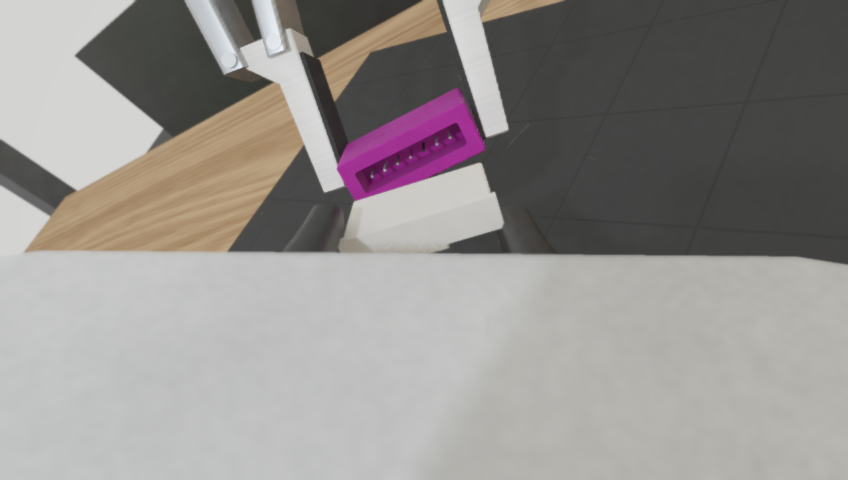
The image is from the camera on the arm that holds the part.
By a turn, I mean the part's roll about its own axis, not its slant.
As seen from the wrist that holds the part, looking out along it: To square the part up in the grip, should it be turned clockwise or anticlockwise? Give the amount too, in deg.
clockwise, 18.6°
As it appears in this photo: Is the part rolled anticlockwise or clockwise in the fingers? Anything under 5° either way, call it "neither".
anticlockwise
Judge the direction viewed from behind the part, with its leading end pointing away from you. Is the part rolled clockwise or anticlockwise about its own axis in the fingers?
anticlockwise
